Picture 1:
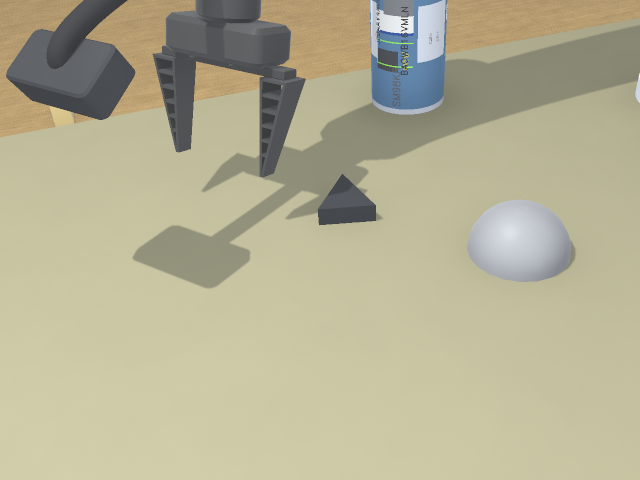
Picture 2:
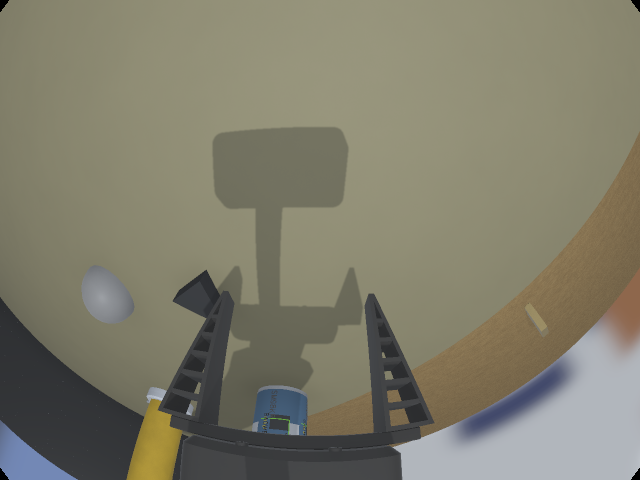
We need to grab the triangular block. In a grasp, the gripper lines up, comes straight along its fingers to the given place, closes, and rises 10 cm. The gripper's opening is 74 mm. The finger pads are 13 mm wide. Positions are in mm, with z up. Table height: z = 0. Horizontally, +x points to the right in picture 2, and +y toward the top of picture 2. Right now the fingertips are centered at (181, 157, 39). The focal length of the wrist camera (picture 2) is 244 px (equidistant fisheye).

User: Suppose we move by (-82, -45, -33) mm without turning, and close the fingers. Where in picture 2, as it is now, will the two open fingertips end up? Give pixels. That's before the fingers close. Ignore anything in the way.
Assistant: (167, 302) and (246, 310)

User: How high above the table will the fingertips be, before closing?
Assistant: 6 mm

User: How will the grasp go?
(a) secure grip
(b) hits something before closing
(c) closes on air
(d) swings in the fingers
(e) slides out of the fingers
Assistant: a

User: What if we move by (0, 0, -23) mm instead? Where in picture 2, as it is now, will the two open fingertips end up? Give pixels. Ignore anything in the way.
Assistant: (241, 272) and (360, 274)
